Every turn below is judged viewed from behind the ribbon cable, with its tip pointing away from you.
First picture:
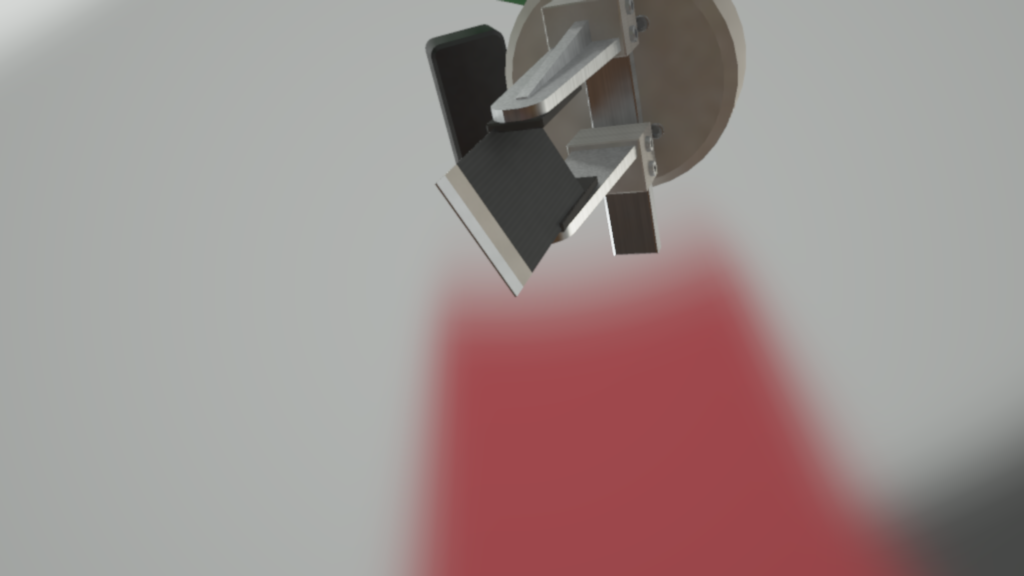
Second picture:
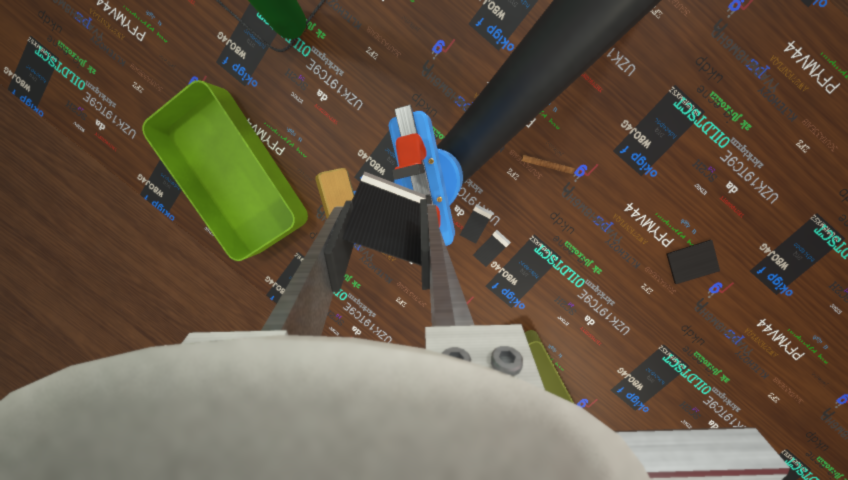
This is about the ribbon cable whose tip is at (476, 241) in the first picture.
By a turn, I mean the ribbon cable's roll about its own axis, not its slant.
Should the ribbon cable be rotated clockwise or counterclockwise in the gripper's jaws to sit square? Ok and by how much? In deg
Counterclockwise, 23°

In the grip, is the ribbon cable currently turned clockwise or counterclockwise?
Clockwise
